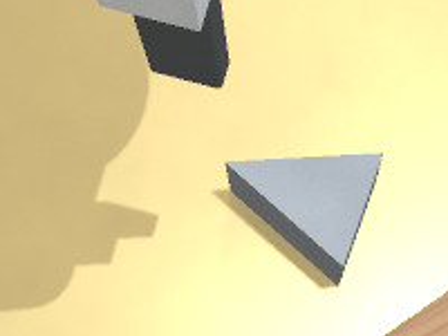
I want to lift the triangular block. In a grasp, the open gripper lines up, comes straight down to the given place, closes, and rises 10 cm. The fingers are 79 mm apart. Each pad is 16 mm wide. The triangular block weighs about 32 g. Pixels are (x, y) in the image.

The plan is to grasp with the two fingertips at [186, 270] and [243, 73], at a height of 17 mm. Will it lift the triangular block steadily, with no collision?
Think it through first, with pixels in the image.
Way in: clear.
The fingers overlap it by 14 mm from their tips.
Width at the pads: 2 mm
Once gripped, the pads press on it about 25° from head-on.
Weight: about 32 g
Center of mass: [315, 207], 34 mm horizontally from the middle of where it's gripped
The pads can hold that.
Answer: Yes.
